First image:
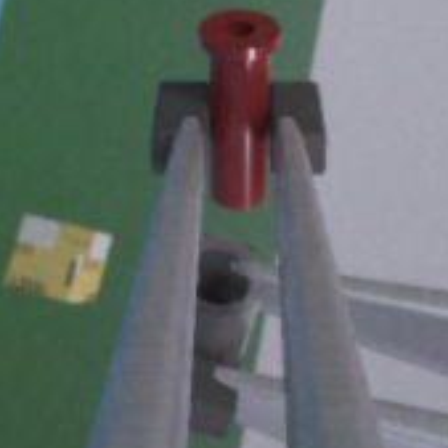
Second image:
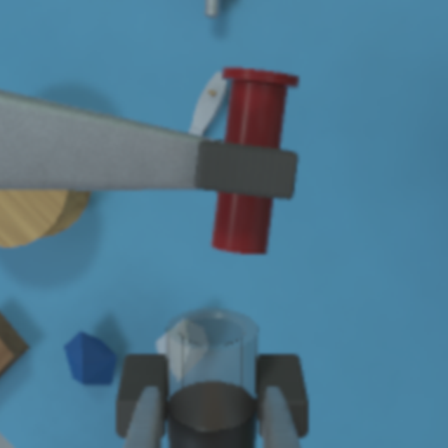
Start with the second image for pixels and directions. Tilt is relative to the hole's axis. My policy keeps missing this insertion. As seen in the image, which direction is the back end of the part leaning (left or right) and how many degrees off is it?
Right, 7 degrees

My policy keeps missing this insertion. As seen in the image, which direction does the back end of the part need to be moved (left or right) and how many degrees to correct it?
Left, 7 degrees

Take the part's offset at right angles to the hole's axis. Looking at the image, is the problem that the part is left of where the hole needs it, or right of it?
It's right of it.

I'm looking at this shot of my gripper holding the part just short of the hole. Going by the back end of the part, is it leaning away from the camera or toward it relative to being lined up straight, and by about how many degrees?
Away from the camera, 12°

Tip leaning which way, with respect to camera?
Toward the camera.
